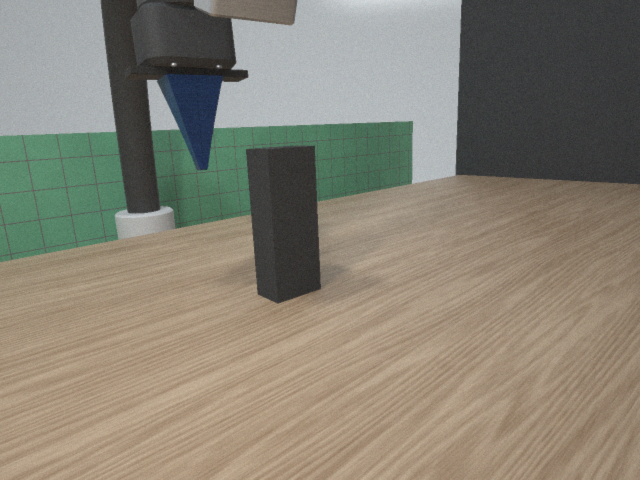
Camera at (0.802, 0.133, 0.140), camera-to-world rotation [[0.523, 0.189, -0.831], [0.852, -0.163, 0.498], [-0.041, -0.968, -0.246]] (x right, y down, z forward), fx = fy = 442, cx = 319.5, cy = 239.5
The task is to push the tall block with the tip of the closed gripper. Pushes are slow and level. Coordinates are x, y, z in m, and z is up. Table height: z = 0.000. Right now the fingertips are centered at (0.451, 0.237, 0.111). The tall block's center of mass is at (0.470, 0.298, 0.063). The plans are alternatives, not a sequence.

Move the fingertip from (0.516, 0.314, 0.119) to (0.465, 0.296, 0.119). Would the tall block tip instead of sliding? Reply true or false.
true

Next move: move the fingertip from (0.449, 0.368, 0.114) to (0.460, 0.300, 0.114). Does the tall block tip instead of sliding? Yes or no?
Yes
